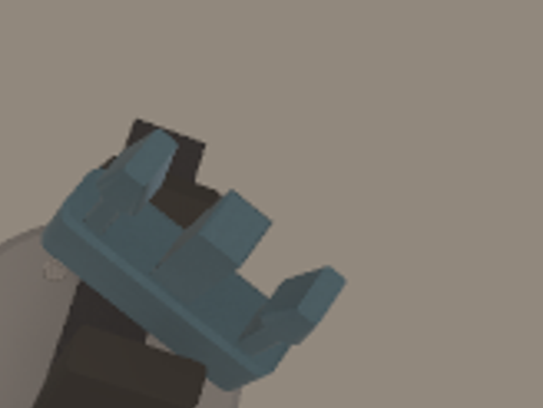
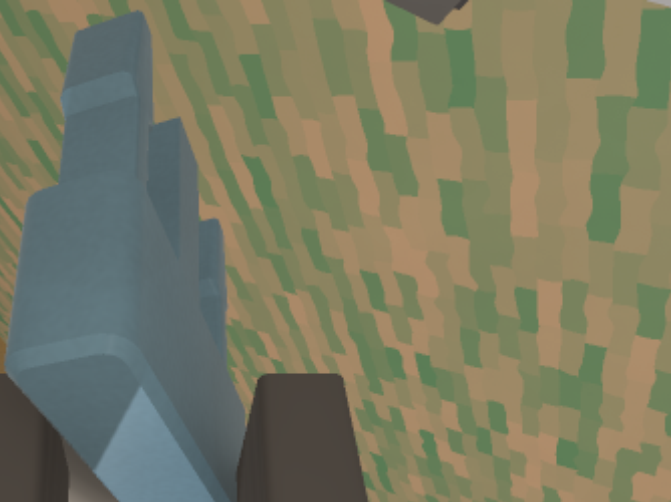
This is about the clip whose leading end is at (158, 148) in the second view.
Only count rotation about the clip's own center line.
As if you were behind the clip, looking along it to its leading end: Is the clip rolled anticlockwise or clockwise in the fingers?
Anticlockwise

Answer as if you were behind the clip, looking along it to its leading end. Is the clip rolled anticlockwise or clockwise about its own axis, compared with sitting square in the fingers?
Anticlockwise

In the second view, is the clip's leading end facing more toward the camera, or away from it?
Away

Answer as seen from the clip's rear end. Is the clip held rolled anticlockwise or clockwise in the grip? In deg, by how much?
Anticlockwise, 19.5°
